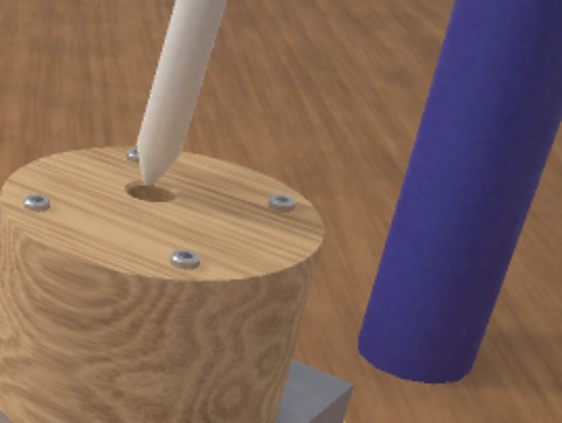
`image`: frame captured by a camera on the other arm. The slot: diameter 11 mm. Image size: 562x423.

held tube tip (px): [148, 183]
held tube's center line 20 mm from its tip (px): [171, 104]
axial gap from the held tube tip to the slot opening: 1.7 mm
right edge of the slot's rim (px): [176, 194]
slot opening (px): [152, 191]
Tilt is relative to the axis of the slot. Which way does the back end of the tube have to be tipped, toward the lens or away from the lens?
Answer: Away from the lens
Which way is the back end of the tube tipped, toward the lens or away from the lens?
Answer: Toward the lens
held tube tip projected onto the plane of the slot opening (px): [147, 190]
